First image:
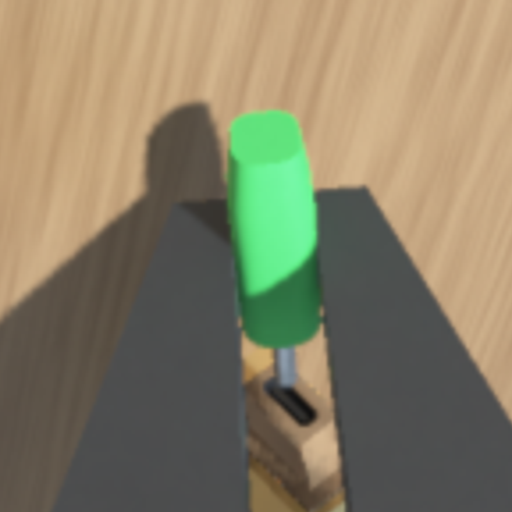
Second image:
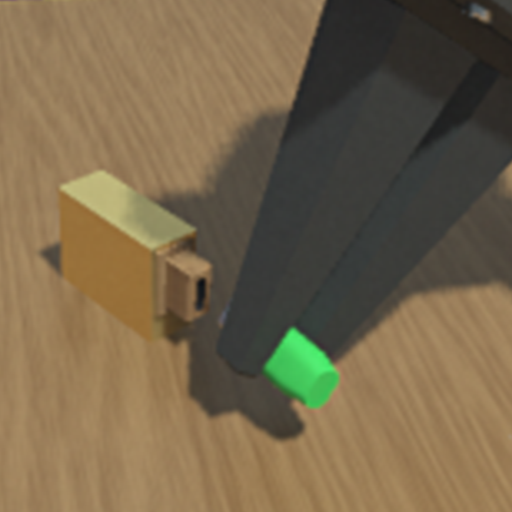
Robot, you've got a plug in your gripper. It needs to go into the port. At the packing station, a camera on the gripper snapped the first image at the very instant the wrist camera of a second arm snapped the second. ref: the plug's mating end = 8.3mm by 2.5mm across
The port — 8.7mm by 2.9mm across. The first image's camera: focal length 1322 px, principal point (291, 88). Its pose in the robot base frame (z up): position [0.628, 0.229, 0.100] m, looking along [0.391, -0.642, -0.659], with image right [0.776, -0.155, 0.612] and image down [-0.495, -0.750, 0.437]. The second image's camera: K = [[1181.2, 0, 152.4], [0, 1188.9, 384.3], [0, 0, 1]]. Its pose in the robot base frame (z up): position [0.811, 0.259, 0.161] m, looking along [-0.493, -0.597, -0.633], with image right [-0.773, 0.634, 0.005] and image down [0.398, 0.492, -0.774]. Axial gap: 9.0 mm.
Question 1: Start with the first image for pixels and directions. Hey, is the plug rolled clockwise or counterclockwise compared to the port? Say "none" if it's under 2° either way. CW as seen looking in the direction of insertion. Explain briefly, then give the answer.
Across its tip, its midline runs from (273, 360) to (296, 358)
Matched to the port, that would run from (275, 364) to (293, 353)
So it's rolled about 34° clockwise
=> clockwise
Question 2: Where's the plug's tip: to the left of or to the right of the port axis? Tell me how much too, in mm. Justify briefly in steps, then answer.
Tip at (284, 359), port at (290, 400)
Gap along the axis ≈ 9.0 mm
Pushed straight in, it lands at (297, 407)
Its miss has a component of 5.1 px right
Scale that way ≈ 8.71 px/mm
Offset = 5.1 / 8.71 = 0.6 mm
=> 0.6 mm right
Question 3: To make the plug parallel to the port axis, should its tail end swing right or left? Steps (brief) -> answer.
Tip at (284, 359)
30 mm back along its center line: (265, 146)
If it were straight, that would be at (235, 165)
The difference has a component of 34.7 px right
At about 10.38 px/mm, that's 34.7 / 10.38 = 3.3 mm
Its tail end leans asin(3.3 / 30) = 6° that way, so its tip points left
=> left
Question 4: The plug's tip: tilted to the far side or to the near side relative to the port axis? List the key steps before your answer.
If it were straight, the plug would be seen about 39° from end-on
It's seen about 42° from end-on
Its tail end leans 42 - 39 = 3° to the far side, so its tip points to the near side
=> near side
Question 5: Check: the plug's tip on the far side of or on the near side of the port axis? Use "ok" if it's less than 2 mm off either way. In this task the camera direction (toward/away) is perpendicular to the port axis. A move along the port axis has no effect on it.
ok
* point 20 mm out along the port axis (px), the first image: (260, 287)
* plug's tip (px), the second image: (228, 308)
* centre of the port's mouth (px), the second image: (200, 294)
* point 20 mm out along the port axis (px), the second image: (264, 338)
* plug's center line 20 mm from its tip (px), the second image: (286, 359)
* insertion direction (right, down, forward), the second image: [-0.63, -0.49, 0.60]
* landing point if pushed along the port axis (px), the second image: (200, 289)
